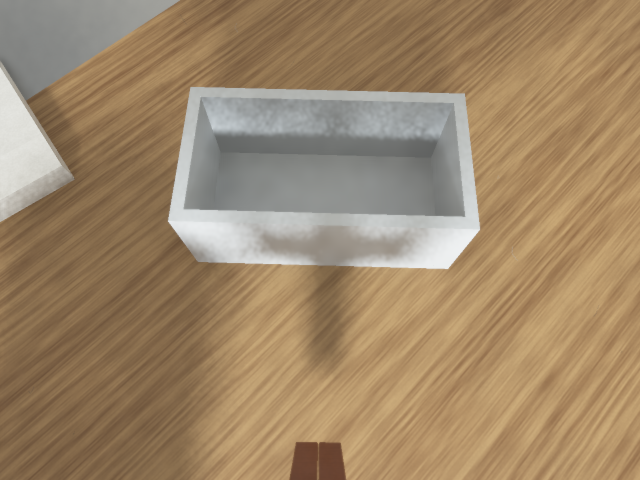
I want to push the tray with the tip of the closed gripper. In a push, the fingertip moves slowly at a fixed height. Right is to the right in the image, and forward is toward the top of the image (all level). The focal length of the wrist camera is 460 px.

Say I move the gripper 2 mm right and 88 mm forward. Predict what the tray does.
It slides along with almost no turn.

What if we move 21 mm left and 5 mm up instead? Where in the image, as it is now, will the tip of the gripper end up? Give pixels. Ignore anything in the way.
(236, 474)

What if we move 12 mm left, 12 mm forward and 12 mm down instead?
(278, 423)
